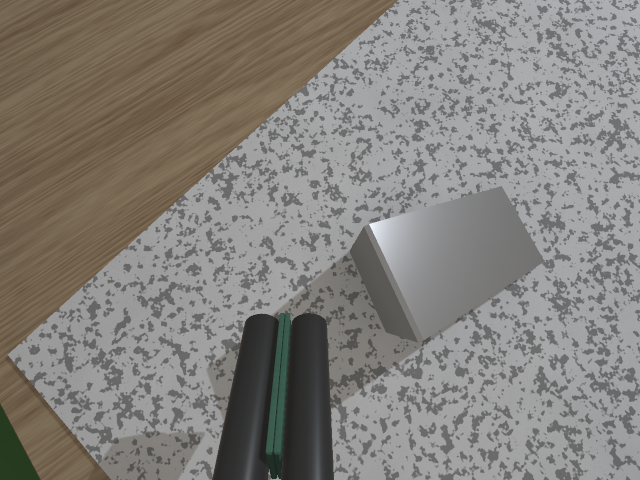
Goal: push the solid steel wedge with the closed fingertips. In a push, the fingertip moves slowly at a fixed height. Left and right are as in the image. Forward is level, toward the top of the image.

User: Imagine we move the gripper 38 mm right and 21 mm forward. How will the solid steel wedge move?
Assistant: It slides along with almost no turn.

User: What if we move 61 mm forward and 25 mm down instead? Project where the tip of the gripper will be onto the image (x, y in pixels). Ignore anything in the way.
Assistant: [293, 187]

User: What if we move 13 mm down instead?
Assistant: [289, 325]

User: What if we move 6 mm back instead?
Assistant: [286, 345]
